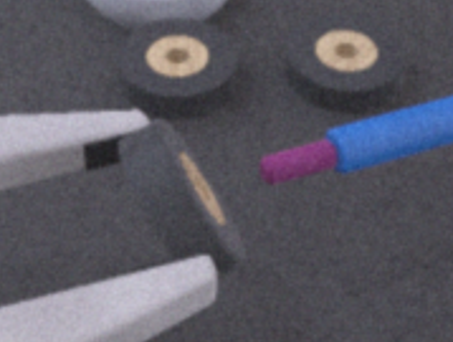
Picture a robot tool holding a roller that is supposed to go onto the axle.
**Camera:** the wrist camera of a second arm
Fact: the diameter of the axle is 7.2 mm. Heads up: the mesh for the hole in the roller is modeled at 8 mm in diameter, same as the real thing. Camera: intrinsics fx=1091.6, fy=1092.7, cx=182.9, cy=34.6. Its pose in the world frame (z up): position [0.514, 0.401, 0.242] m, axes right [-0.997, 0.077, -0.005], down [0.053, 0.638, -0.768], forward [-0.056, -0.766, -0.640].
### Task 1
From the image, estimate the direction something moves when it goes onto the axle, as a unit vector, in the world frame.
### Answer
[-0.96, -0.27, 0.00]

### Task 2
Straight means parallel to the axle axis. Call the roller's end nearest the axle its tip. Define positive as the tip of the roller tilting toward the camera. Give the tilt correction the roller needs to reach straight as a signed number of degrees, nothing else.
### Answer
-23

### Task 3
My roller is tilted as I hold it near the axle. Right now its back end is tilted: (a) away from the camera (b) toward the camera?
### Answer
a

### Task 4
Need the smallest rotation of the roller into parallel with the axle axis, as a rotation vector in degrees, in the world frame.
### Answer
[7, -26, 2]

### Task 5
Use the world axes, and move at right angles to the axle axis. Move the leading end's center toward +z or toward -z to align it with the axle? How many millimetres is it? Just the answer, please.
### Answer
6 mm -z

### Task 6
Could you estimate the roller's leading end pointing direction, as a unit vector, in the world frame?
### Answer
[-0.87, -0.21, 0.45]

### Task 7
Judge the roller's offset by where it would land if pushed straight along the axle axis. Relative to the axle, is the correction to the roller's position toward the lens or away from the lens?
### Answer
Away from the lens
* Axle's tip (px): (262, 172)
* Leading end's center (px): (202, 188)
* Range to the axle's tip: 26.8 cm
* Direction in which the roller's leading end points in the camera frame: [0.85, -0.53, -0.08]
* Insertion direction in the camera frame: [0.94, -0.22, 0.26]
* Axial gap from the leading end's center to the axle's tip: 18 mm
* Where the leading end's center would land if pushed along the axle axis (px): (272, 168)
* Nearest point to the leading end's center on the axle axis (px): (194, 191)
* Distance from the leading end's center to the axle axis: 8 mm
